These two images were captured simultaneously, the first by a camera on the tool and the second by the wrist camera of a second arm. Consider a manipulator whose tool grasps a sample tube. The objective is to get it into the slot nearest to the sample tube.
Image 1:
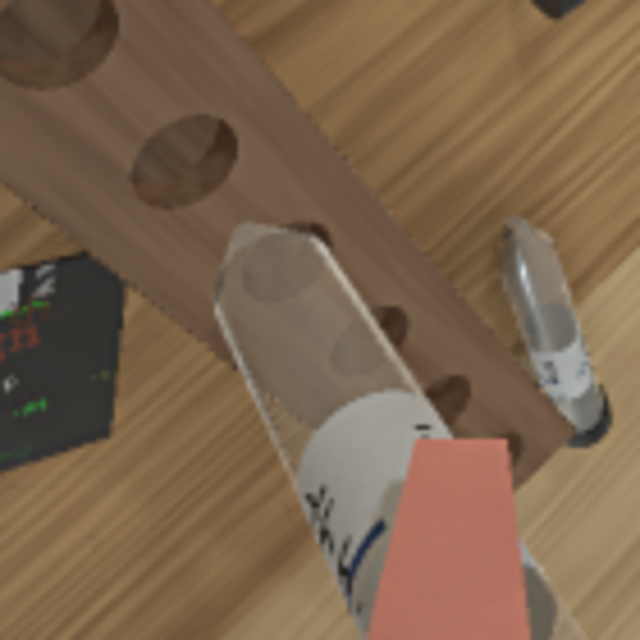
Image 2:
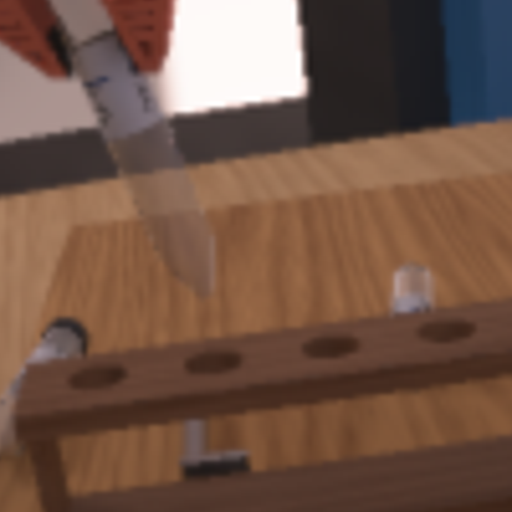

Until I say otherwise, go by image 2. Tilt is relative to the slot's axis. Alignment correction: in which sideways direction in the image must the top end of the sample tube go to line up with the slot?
Right

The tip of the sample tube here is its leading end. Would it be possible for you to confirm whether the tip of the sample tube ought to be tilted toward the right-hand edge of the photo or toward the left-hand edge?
It ought to be tilted toward the left-hand edge.

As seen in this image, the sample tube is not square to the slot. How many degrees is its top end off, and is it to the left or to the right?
15 degrees, to the left

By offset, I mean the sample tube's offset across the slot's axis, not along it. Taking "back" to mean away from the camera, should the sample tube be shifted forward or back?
forward

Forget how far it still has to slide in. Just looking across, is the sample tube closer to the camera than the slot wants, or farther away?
farther away

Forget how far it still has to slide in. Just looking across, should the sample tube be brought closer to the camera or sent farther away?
closer
